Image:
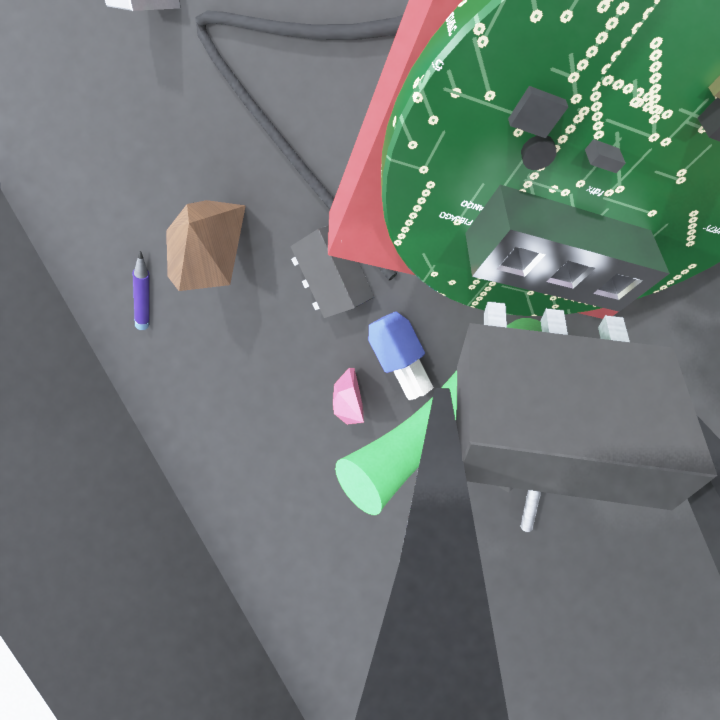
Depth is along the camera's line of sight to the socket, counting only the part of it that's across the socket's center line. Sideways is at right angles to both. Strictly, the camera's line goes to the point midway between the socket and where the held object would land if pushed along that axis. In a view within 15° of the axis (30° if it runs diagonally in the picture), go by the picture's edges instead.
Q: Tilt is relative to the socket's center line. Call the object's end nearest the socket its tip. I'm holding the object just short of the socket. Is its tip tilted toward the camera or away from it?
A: Away from the camera.
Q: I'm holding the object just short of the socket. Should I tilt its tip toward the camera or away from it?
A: Toward the camera.
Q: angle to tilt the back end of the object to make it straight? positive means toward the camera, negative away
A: -11°
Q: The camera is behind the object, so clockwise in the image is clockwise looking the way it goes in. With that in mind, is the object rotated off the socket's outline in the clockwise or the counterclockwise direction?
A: It's rotated off in the counterclockwise direction.
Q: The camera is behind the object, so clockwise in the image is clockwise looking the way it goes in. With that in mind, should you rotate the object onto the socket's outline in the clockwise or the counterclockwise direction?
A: Rotate it in the clockwise direction.
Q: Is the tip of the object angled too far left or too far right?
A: Too far right
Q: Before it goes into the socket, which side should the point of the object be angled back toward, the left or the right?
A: It should be angled back toward the left.
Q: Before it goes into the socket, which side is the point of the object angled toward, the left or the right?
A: It's angled toward the right.
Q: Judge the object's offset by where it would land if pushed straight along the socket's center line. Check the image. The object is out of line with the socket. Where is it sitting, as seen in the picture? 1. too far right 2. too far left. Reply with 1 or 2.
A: 2
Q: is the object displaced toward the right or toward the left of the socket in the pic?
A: toward the left
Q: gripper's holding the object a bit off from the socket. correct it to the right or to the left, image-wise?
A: to the right
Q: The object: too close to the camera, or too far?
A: Too far
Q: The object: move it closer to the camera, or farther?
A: Closer
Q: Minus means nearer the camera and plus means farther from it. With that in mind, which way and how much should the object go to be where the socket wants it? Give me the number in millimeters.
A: -4.8 mm
